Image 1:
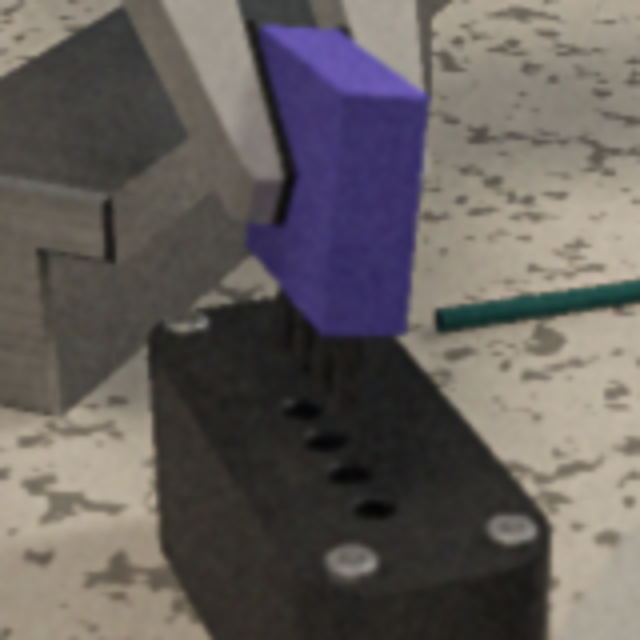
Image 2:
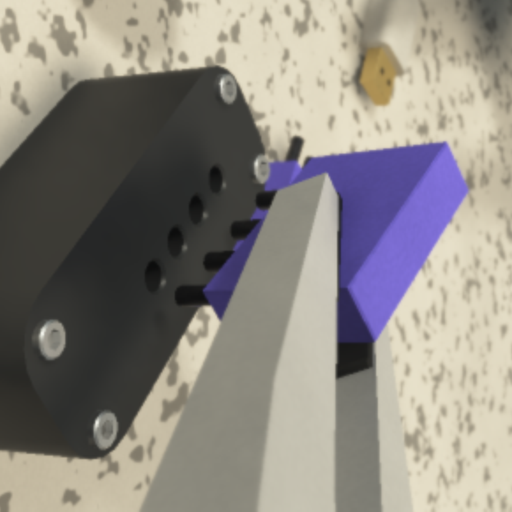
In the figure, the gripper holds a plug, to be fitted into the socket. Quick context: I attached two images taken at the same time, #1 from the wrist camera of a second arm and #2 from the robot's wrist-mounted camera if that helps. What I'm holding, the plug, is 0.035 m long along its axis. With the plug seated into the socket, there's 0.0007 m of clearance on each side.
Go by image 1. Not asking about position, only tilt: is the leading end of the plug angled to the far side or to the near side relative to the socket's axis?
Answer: Near side
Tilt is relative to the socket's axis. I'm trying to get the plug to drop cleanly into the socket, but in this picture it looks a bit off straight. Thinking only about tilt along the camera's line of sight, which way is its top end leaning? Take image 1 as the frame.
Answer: Away from the camera
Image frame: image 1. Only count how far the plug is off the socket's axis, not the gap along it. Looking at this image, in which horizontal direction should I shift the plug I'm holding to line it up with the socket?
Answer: To the right.
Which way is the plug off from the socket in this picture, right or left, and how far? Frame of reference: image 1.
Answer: Left, 2.3 mm
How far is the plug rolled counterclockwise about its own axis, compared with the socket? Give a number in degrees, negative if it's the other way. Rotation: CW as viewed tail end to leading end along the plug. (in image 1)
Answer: -4
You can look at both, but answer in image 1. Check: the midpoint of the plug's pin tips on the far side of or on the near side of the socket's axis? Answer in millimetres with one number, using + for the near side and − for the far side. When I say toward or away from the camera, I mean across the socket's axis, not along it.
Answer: -3.2
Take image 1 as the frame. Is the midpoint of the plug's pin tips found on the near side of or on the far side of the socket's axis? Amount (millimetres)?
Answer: Far side, 3.2 mm
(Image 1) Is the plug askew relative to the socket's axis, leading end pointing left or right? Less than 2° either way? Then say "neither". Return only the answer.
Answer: Left
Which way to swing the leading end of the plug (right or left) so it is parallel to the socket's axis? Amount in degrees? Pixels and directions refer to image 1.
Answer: Right, 6°
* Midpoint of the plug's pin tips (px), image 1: [314, 378]
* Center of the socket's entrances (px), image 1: [337, 455]
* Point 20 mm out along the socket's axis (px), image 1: [334, 290]
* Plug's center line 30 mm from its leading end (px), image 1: [337, 108]
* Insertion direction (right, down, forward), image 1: [-0.06, 0.87, 0.48]
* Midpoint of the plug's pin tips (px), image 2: [223, 246]
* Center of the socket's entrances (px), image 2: [188, 225]
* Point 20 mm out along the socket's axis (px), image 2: [297, 223]
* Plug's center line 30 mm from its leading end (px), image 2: [382, 236]
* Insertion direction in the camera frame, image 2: [-0.88, 0.08, 0.47]
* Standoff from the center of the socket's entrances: 8.0 mm
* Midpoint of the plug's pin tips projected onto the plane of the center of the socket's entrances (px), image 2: [181, 246]
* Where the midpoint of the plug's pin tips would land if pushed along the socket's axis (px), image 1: [315, 442]
